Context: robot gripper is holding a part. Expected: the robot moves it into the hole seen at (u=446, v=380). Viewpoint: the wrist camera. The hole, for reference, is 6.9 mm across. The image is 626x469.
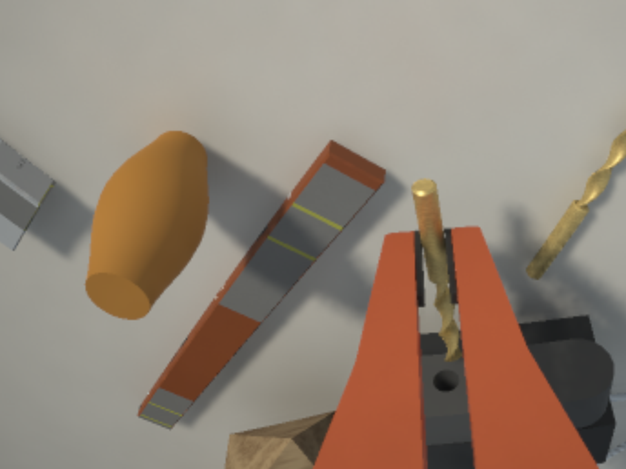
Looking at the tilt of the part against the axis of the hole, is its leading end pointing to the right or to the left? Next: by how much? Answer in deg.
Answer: 0 deg
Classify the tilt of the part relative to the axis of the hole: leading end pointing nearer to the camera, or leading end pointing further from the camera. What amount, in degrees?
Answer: 1 deg further
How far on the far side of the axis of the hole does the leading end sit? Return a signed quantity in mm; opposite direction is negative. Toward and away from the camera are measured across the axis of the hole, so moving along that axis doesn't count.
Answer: 5.3
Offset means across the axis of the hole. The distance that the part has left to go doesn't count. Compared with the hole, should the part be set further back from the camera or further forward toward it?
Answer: Further forward
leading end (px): [453, 357]
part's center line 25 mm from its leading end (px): [443, 299]
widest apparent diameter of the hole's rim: 26 px
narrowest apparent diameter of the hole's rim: 22 px
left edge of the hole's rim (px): [433, 382]
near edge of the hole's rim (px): [448, 391]
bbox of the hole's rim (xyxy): [433, 369, 459, 391]
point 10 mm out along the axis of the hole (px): [442, 360]
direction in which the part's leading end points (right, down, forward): [0.10, 0.78, 0.62]
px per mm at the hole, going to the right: 3.8
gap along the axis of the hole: 2.6 mm
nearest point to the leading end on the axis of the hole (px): [445, 375]
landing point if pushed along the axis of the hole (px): [454, 362]
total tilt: 1 deg
